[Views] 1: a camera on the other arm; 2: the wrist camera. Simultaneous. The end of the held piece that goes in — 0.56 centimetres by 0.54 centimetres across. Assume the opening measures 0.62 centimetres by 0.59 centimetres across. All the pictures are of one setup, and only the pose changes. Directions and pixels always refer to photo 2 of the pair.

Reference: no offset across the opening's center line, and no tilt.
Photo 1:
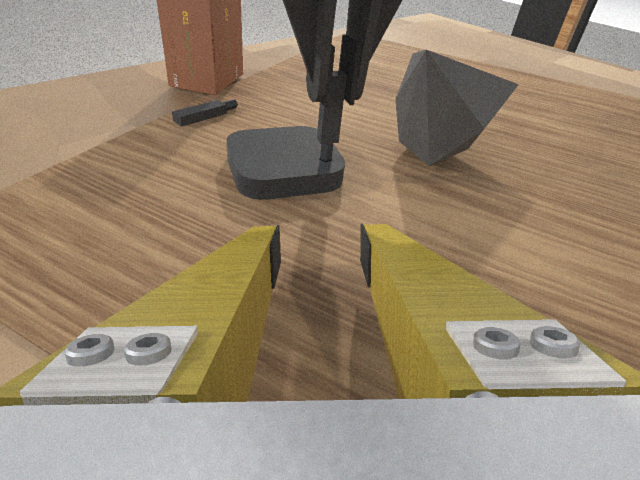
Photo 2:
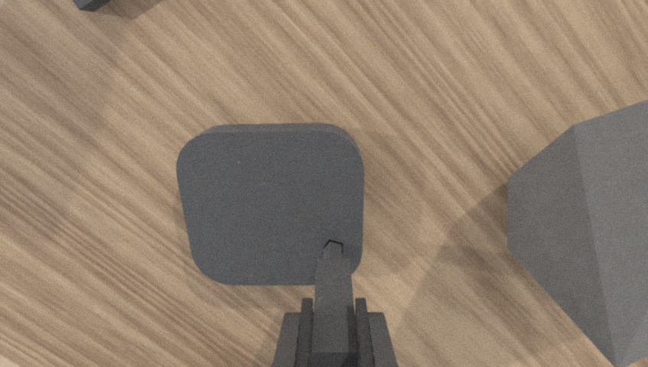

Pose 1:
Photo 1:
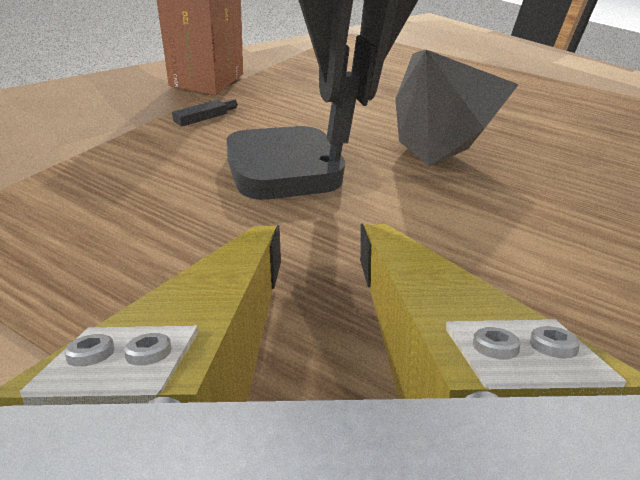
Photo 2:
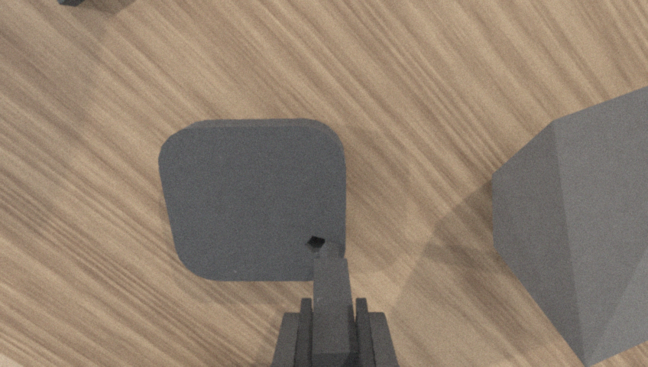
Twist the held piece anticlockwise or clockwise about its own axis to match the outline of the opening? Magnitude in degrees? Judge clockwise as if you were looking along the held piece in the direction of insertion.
0.0°
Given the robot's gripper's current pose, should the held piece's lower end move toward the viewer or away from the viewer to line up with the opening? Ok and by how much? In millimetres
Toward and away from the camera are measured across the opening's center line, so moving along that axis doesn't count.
Toward, 1 mm
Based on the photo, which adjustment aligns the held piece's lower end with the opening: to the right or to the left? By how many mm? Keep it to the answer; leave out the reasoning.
Left, 4 mm
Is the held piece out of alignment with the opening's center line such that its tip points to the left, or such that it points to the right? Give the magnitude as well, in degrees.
Left, 2.5°
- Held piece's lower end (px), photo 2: (329, 248)
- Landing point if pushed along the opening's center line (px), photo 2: (329, 248)
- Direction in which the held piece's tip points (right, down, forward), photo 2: [-0.01, -0.38, 0.93]

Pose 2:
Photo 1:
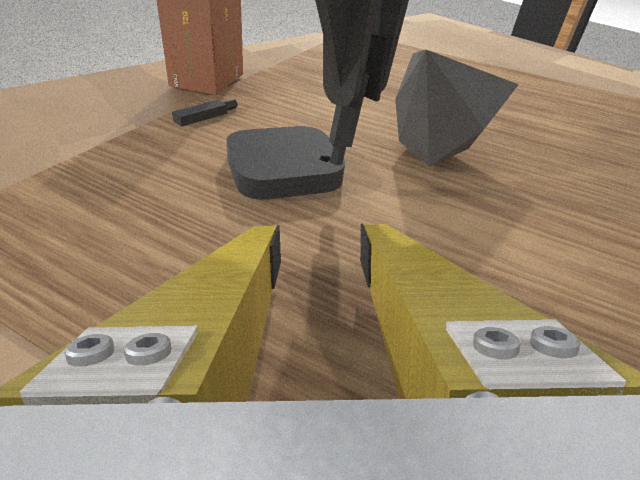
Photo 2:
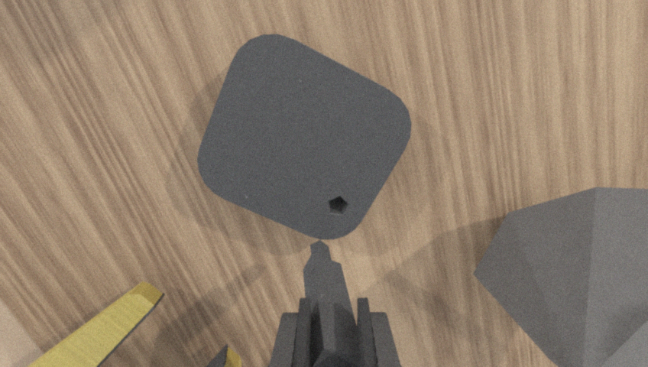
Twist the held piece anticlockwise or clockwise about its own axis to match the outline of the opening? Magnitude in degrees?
Clockwise, 0.3°
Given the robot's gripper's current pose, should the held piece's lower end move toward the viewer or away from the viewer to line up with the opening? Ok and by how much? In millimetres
Toward, 11 mm
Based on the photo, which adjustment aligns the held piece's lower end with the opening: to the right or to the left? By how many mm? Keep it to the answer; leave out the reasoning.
Right, 6 mm
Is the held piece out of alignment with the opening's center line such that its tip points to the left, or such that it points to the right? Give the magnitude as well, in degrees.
Left, 6.5°
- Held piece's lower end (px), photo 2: (318, 247)
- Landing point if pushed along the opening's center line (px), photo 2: (319, 239)
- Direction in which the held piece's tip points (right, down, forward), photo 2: [-0.11, -0.39, 0.92]

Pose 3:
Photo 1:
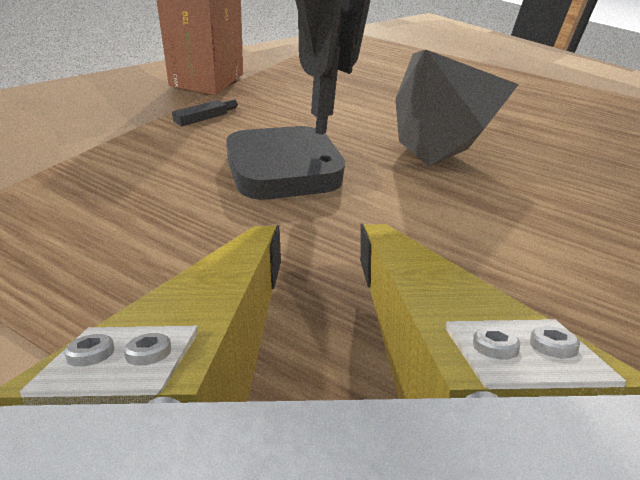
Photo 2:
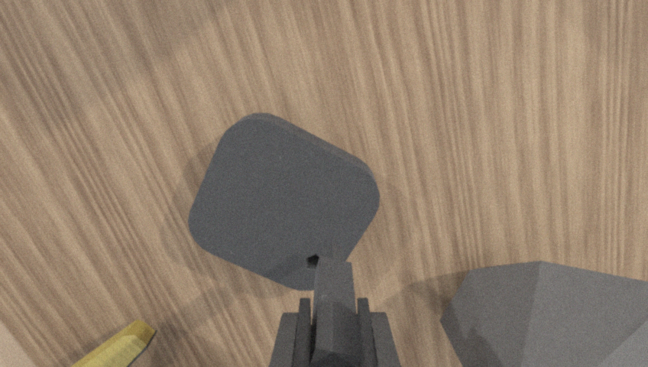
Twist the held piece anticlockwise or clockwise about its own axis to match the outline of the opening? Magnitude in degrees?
Clockwise, 13.7°
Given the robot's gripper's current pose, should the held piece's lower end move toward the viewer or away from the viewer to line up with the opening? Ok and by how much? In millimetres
Away, 10 mm
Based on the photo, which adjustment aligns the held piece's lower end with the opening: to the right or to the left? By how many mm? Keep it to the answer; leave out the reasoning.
Left, 6 mm
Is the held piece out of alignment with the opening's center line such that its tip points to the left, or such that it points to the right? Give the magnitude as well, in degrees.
0.0°
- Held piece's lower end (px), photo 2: (333, 249)
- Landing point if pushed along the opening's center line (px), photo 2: (332, 236)
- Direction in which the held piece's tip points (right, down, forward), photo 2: [0.02, -0.37, 0.93]

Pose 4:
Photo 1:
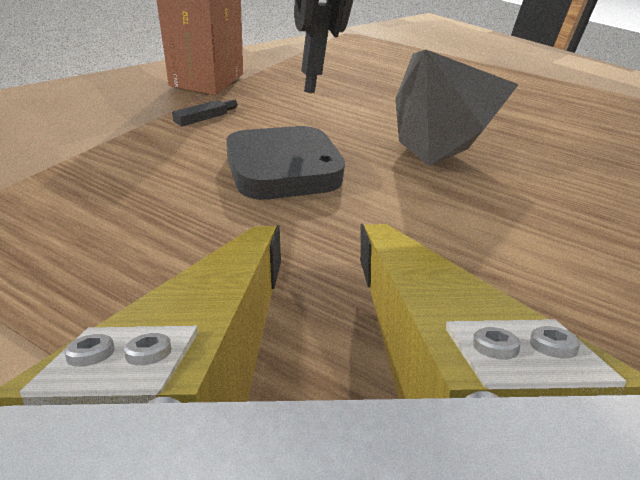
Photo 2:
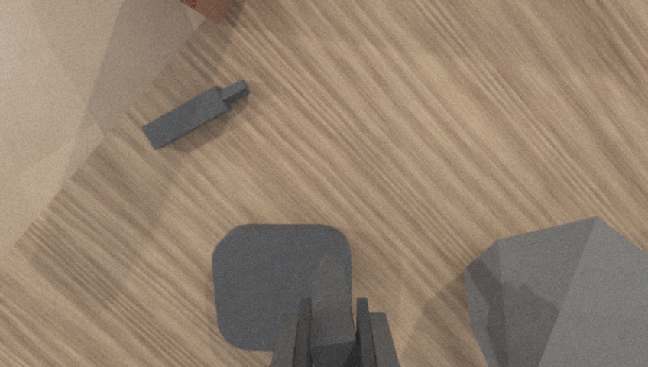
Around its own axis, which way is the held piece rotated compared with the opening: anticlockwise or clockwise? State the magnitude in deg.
Anticlockwise, 9.1°
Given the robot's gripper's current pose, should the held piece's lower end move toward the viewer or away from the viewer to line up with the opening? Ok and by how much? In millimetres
Away, 35 mm
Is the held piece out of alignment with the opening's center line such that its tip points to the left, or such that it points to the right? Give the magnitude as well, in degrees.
Left, 3.8°
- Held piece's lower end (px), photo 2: (329, 261)
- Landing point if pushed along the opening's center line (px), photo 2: (331, 237)
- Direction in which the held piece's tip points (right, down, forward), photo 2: [-0.02, -0.23, 0.97]
